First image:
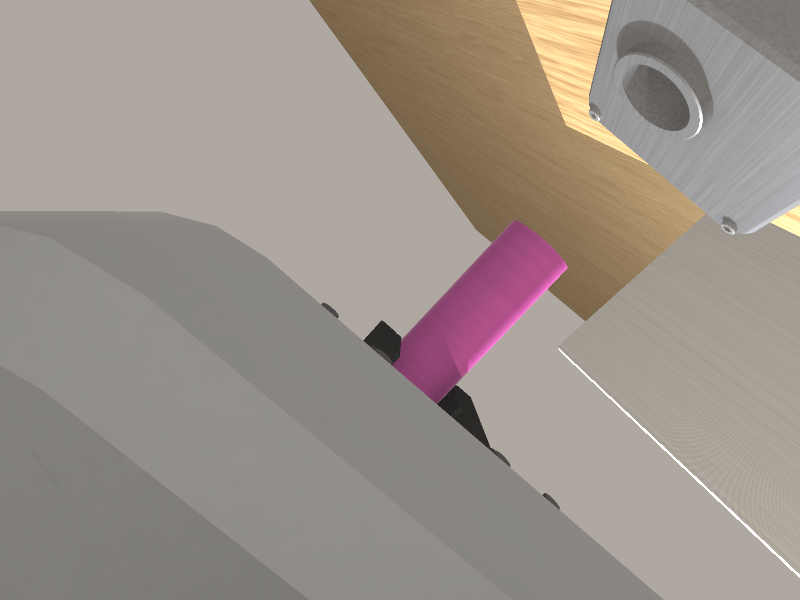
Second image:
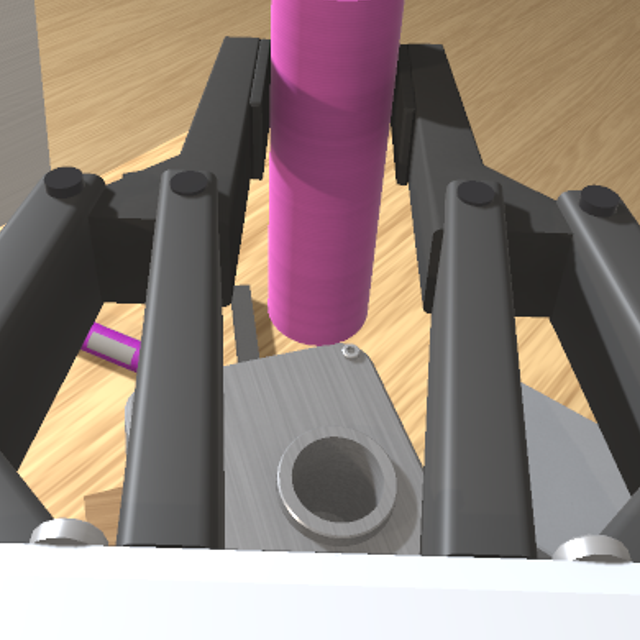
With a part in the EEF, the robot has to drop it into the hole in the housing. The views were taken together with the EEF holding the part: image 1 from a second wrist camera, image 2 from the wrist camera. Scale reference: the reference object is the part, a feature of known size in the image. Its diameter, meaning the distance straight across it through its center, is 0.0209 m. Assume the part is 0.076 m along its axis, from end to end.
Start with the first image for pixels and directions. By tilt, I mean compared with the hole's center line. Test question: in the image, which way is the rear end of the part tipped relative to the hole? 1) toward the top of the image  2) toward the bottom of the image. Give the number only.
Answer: 2
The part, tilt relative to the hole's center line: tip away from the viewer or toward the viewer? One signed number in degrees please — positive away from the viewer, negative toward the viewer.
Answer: -1
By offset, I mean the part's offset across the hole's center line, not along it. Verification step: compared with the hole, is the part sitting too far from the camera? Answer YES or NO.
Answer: YES
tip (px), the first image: x=539, y=244
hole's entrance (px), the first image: x=654, y=98
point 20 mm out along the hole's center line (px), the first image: x=596, y=152
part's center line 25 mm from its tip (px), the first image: x=480, y=307
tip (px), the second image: x=317, y=306
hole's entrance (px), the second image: x=338, y=477
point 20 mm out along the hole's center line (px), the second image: x=350, y=426
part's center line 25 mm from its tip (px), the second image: x=323, y=217
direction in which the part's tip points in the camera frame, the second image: [-0.05, 0.79, 0.61]
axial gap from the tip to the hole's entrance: 44.7 mm
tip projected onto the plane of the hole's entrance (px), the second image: x=296, y=431
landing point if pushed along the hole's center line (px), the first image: x=657, y=136
